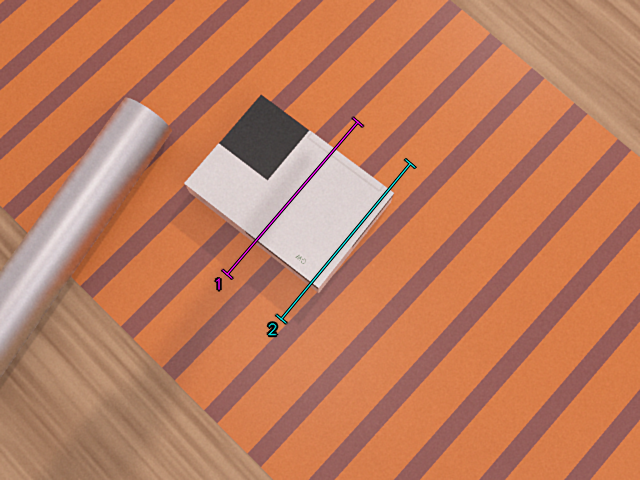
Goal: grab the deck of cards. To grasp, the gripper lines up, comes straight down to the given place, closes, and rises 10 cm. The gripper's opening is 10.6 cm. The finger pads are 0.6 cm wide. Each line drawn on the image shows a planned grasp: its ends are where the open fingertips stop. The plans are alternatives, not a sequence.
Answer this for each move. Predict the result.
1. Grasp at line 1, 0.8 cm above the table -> It's held firmly, and lifts cleanly.
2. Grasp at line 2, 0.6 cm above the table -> It's held firmly, and lifts cleanly.
